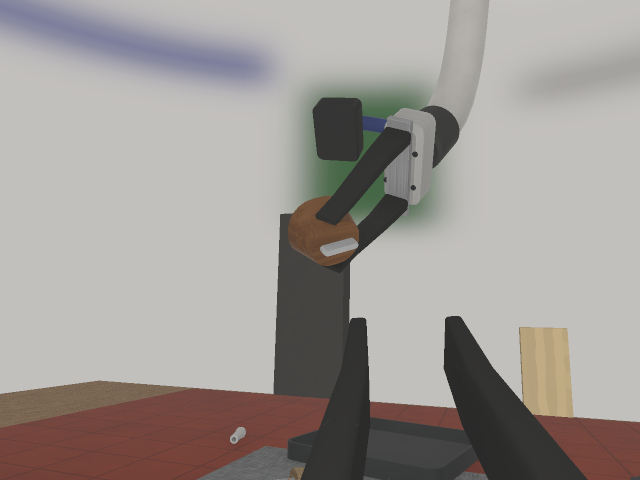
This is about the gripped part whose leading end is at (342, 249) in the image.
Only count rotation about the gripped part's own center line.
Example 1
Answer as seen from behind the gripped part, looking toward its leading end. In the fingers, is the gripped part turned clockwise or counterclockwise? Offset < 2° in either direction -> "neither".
counterclockwise
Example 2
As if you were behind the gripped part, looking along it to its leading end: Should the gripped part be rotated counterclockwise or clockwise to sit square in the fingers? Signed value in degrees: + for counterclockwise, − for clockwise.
-10
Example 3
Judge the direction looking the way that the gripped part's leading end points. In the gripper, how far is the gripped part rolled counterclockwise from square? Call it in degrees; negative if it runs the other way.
10
